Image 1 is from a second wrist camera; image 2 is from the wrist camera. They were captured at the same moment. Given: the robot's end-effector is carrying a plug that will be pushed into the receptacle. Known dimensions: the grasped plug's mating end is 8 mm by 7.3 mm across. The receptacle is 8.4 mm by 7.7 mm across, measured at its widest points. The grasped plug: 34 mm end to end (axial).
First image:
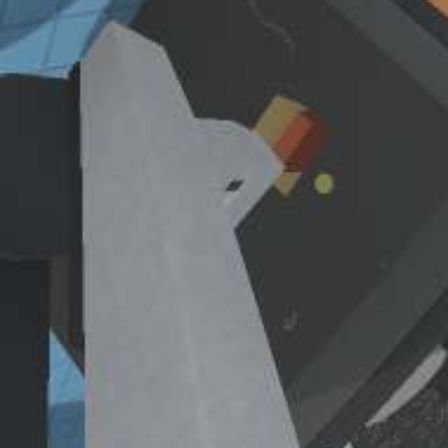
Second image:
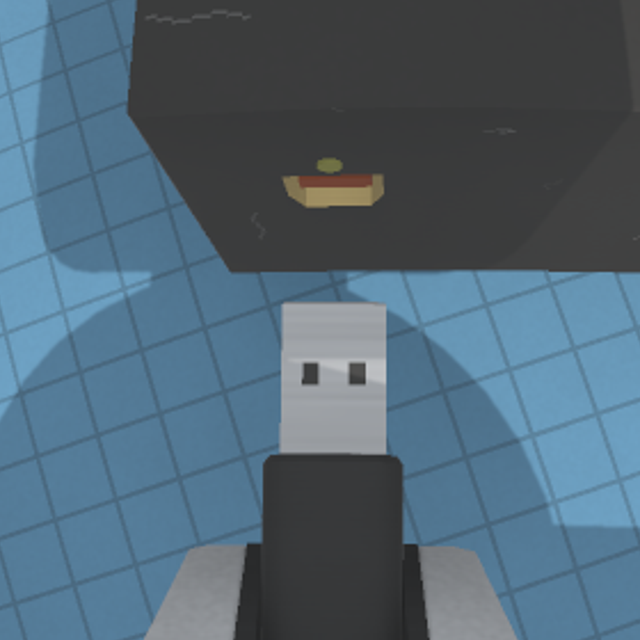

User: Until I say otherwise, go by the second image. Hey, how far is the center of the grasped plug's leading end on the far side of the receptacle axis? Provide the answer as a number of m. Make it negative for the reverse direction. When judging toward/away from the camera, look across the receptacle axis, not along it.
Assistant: -0.0043

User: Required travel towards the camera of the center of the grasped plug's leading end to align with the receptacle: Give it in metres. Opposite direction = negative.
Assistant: -0.0043

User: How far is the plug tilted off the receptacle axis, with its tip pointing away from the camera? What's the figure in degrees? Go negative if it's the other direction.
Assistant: 0

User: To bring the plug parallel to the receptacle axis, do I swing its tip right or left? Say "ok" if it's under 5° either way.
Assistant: ok

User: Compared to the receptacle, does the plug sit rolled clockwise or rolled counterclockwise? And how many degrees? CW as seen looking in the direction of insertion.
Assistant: 4° clockwise
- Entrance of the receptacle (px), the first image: (284, 140)
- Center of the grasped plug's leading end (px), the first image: (238, 170)
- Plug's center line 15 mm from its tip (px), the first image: (128, 168)
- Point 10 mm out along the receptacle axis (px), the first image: (225, 138)
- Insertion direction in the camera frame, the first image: [0.73, 0.11, 0.68]
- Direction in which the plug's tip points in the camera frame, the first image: [0.73, 0.11, 0.68]
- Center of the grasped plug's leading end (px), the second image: (334, 312)
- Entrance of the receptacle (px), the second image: (335, 191)
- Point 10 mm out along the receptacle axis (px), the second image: (334, 301)
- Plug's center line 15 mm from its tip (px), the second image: (332, 498)
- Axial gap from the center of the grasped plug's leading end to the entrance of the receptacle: 0.0120 m
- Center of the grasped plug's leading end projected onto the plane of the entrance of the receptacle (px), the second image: (335, 173)
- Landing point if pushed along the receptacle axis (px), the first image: (308, 170)
